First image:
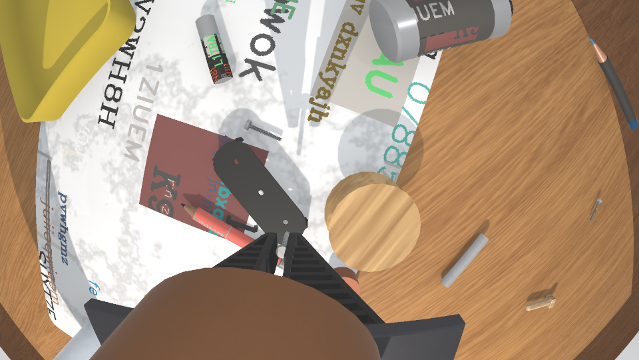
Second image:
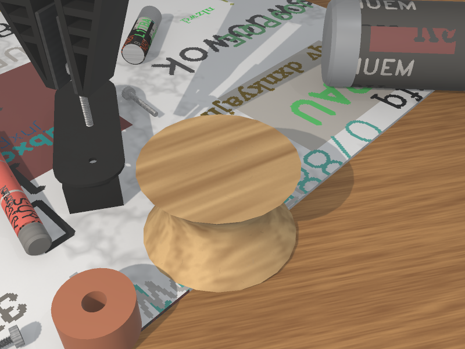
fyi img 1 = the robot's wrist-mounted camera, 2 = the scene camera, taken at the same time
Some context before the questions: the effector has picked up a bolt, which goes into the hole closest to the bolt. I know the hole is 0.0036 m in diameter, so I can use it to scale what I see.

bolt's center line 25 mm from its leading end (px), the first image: (282, 250)
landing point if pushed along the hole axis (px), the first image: (289, 222)
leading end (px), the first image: (287, 233)
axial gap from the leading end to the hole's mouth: 19.4 mm
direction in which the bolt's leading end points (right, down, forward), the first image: [-0.01, -0.19, 0.98]
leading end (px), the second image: (89, 124)
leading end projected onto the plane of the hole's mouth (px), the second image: (98, 162)
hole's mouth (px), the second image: (92, 160)
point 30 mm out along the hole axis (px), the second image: (79, 100)
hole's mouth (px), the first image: (285, 222)
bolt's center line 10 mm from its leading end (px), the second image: (84, 103)
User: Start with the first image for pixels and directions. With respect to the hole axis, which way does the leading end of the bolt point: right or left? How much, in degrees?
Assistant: right, 1°
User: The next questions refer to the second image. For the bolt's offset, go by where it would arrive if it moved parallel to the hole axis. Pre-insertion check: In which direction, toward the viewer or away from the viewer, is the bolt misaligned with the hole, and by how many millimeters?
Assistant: Toward the viewer, 2.0 mm
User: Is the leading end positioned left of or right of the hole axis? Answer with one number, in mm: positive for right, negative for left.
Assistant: +1.9
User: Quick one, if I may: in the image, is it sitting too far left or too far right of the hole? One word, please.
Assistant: right
